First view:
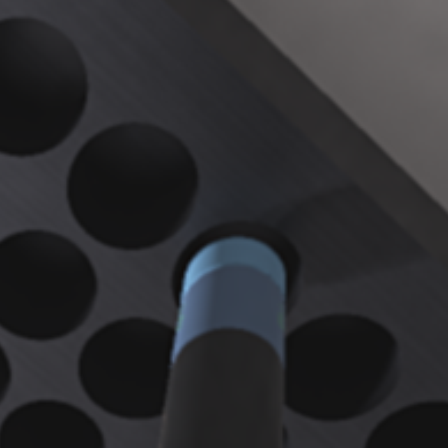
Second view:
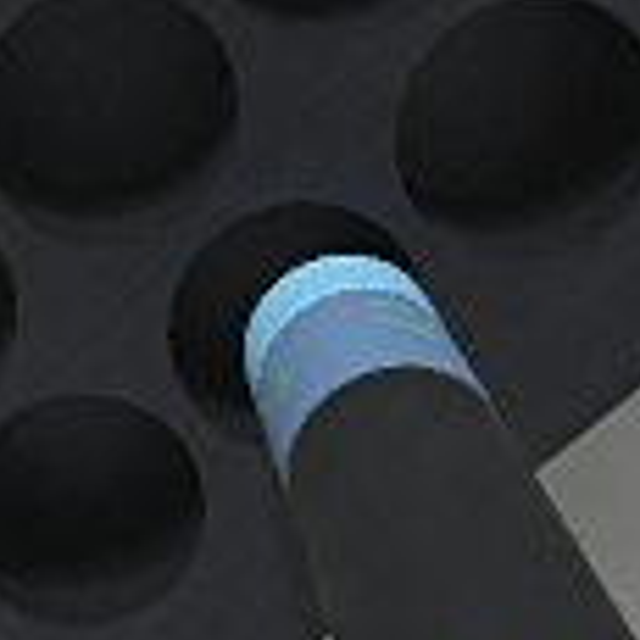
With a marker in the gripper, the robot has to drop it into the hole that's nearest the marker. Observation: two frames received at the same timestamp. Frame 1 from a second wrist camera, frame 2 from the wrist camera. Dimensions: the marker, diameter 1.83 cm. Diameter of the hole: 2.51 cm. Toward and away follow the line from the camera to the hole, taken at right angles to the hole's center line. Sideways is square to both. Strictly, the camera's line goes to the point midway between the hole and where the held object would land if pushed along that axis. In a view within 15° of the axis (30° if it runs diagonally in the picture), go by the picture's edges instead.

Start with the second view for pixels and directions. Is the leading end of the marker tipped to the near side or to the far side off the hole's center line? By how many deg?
0.1° to the far side

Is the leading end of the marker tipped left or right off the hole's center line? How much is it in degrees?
0.1° left
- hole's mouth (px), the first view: (236, 281)
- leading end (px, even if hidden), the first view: (234, 281)
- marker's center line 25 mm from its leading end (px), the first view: (228, 345)
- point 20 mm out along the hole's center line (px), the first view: (232, 331)
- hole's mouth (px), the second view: (297, 328)
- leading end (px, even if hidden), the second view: (339, 347)
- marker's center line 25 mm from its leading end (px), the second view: (379, 432)
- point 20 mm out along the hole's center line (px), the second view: (323, 392)
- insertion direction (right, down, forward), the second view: [0.03, -0.42, 0.90]
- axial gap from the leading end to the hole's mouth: 6.4 mm
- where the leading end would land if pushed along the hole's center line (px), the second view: (330, 327)
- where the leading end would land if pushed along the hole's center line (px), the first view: (235, 266)
